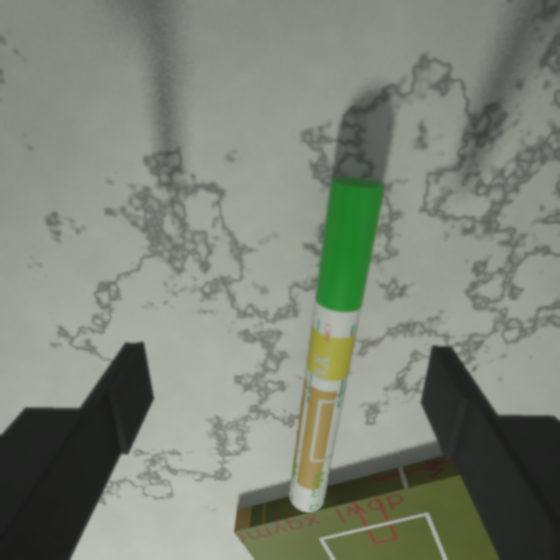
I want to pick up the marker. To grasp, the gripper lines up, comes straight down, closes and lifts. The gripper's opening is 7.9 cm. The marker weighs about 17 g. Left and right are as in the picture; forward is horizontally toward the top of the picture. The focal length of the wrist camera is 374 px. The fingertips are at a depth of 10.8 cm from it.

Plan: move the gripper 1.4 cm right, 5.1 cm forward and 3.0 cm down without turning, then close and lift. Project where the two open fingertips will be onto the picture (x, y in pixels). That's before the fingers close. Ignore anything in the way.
(204, 173) and (467, 174)

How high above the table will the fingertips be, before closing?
0.6 cm

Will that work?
Yes.

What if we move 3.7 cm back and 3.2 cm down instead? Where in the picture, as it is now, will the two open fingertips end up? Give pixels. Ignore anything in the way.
(189, 394) and (384, 397)

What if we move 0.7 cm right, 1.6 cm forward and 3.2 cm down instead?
(195, 274) and (423, 276)

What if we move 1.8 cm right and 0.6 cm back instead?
(214, 388) and (484, 392)

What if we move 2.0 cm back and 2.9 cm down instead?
(183, 366) and (391, 369)

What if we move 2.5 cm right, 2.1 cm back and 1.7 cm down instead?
(246, 387) and (472, 390)

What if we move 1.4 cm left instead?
(103, 369) and (377, 373)
